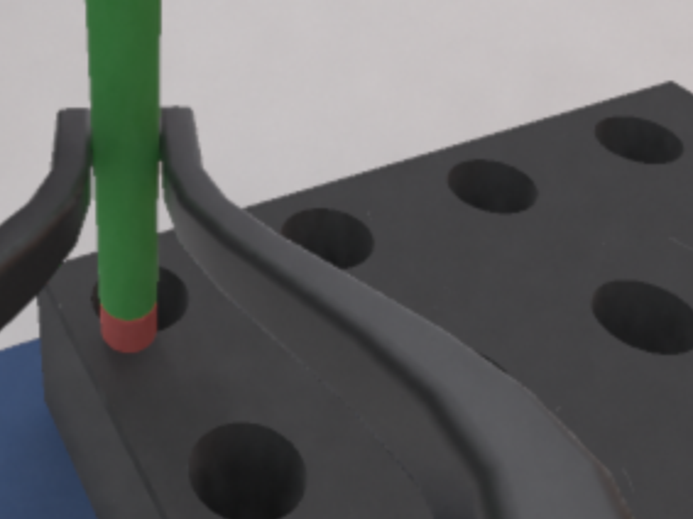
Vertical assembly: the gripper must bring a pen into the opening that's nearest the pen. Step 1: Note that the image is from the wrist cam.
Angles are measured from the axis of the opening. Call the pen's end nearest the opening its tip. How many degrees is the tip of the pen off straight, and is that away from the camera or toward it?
12°, away from the camera
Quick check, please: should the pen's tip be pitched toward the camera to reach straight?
Yes
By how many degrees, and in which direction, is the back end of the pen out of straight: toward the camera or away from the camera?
12°, toward the camera
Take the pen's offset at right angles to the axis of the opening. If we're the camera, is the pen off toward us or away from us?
toward us
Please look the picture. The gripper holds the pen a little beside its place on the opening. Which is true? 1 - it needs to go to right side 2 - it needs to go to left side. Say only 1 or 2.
1
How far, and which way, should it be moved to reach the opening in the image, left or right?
1.8 mm right
